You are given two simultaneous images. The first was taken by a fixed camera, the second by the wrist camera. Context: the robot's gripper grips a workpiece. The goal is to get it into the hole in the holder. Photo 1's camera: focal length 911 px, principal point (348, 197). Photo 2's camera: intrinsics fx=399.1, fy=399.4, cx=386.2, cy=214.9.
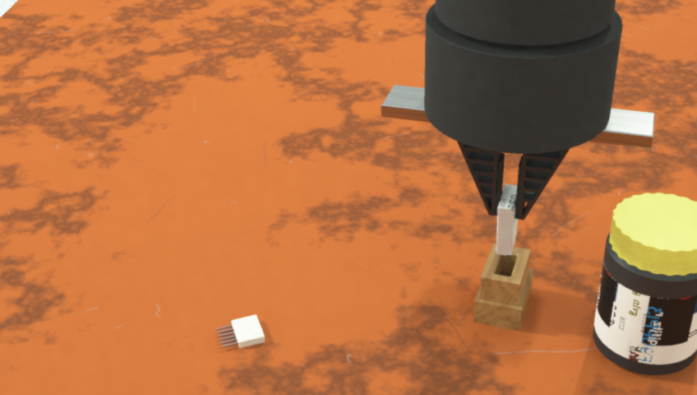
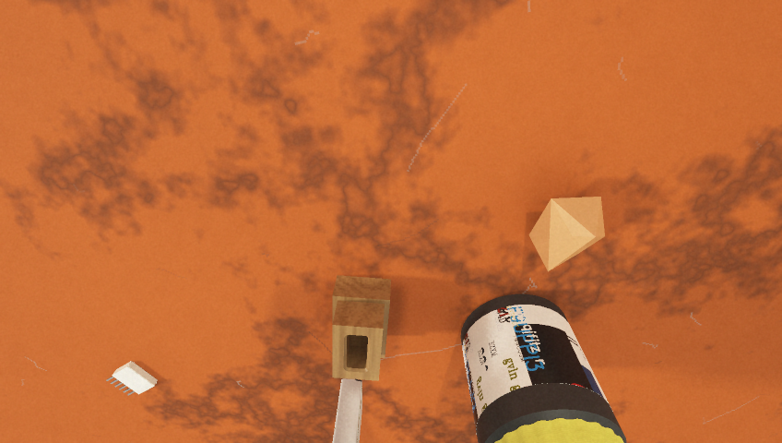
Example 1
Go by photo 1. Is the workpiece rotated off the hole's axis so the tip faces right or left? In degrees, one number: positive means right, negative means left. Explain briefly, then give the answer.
Tip at (506, 243)
20 mm back along its center line: (508, 209)
If it were straight, that would be at (509, 206)
The difference has a component of 0.7 px left
At about 2.3 px/mm, that's 0.7 / 2.3 = 0.3 mm
Its tail end leans asin(0.3 / 20) = 1° that way, so its tip points right
Final answer: 1
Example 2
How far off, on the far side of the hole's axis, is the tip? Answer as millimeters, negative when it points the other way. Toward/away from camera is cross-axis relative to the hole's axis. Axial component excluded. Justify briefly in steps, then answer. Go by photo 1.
Photo 1: tip at (506, 243), hole at (506, 263)
Photo 2: tip at (352, 391), hole at (356, 354)
Let g be the gap along the axis, d the offset away from photo 1's camera, and s the offset to the right in photo 1
s ≈ -0.5 mm
In photo 1 it looks 8.9 mm out along the axis: 0.8 g + 0.6 d = 8.9
In photo 2 it looks 12.2 mm out along the axis: 0.75 g - 0.64 d - 0.14 s = 12.2
Solving: g = 13.5 mm, d = -3.1 mm
Final answer: -3.1
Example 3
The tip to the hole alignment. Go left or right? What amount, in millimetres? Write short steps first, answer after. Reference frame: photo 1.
Tip at (506, 243), hole at (506, 263)
Gap along the axis ≈ 13.4 mm
Pushed straight in, it lands at (504, 267)
Its miss has a component of 1.0 px left
Scale that way ≈ 2.19 px/mm
Offset = 1.0 / 2.19 = 0.5 mm
Final answer: right, 0.5 mm
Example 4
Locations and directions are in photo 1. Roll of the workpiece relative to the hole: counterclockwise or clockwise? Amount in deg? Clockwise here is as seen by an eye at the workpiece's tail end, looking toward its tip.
counterclockwise, 2°
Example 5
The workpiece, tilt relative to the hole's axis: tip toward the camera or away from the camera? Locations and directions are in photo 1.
away
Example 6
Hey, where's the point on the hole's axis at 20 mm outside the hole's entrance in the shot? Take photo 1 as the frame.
(508, 227)
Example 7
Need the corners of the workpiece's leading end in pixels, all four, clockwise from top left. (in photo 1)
(503, 231), (515, 233), (510, 256), (497, 254)
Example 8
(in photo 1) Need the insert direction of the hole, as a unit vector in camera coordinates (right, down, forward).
[0.03, 0.84, 0.54]
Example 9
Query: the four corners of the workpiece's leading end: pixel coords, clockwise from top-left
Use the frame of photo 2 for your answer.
(343, 378), (360, 379), (361, 404), (344, 403)
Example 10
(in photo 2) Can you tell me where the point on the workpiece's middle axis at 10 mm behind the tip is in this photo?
(349, 421)
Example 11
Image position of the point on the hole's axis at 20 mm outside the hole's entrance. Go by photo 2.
(350, 403)
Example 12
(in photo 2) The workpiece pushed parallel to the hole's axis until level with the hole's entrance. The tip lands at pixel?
(356, 360)
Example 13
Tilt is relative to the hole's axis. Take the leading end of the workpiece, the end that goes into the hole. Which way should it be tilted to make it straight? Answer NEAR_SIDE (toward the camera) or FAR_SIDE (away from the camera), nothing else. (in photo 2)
FAR_SIDE
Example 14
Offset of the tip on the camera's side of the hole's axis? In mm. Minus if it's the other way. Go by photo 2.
-3.2
